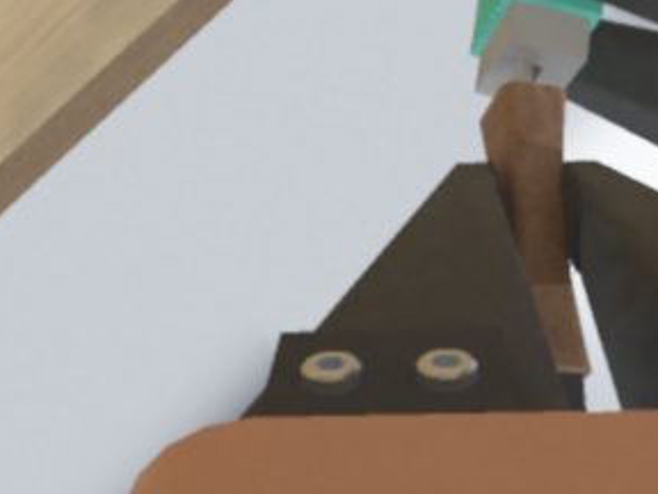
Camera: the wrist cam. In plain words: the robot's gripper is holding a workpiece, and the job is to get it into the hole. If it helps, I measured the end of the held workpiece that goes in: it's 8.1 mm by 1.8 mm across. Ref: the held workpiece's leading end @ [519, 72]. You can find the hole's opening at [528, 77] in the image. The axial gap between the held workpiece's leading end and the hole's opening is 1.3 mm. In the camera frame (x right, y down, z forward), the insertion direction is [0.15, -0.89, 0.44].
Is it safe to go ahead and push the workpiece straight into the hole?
Not yet. Swing the workpiece's rear end 9° left and 4° away from the camera, pivoting on its tip. Move the workpiece 1.6 mm right and 3.4 mm away from the camera. Then slide it straight in.

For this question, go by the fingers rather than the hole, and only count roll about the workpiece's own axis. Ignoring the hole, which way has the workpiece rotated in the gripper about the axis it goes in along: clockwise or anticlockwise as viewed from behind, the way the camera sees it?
clockwise

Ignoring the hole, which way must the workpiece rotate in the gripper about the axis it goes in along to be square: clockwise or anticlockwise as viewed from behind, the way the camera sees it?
anticlockwise

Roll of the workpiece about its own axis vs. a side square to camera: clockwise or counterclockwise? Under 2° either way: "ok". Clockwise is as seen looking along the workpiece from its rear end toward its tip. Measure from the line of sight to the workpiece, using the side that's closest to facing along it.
clockwise

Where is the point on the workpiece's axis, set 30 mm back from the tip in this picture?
[530, 237]

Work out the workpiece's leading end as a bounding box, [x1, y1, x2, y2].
[507, 59, 531, 85]

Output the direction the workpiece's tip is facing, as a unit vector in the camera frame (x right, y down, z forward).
[-0.01, -0.86, 0.51]

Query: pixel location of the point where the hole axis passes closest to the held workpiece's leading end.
[527, 83]

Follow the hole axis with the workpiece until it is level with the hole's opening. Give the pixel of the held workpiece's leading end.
[520, 66]

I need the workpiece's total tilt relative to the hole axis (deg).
10°
